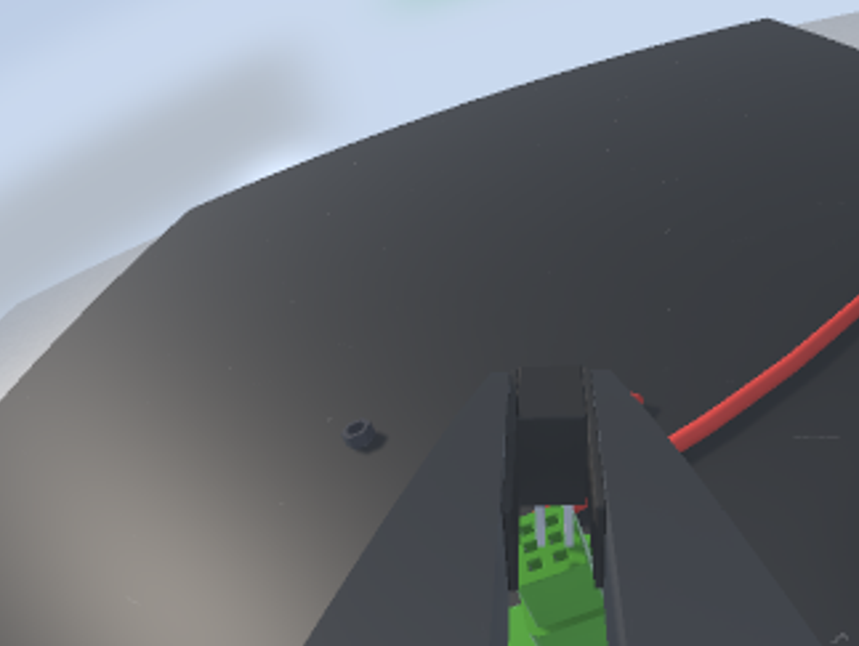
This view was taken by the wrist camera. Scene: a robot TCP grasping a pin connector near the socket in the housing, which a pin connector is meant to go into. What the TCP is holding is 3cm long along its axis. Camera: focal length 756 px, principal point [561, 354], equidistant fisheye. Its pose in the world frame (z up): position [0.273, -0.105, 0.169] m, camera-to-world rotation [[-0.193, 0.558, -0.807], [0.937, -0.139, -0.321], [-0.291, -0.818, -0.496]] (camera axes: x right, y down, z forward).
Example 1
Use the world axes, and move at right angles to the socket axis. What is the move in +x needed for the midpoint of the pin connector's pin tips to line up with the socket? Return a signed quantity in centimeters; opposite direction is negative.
0.14
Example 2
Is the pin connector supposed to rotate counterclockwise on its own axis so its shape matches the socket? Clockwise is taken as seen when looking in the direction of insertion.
Yes
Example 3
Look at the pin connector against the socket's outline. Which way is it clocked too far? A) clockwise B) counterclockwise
A
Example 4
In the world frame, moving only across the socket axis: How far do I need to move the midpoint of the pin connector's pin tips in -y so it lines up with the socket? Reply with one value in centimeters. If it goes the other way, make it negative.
0.29
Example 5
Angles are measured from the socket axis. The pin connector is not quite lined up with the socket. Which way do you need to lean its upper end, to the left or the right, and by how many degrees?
To the left, 16°
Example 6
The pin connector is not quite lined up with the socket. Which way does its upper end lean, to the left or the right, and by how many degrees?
To the right, 16°
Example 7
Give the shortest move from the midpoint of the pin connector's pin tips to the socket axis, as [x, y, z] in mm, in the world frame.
[1.4, -2.9, 0.0]
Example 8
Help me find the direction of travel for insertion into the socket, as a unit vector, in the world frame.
[0.00, 0.00, -1.00]
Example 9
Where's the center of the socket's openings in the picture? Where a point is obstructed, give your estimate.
[543, 541]
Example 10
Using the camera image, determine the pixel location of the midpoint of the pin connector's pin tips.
[554, 524]
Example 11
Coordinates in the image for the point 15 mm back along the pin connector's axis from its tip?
[552, 461]
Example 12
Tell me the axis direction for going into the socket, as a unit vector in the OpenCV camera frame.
[0.29, 0.82, 0.50]
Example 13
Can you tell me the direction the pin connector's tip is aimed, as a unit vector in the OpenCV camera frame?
[0.01, 0.87, 0.49]
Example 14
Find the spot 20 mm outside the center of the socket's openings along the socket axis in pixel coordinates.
[508, 464]
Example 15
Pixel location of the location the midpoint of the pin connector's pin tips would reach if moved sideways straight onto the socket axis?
[538, 530]
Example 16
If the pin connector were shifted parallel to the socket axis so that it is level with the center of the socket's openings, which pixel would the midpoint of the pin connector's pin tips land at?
[559, 535]
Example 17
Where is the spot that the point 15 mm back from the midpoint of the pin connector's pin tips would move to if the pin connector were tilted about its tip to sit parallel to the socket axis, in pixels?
[529, 466]
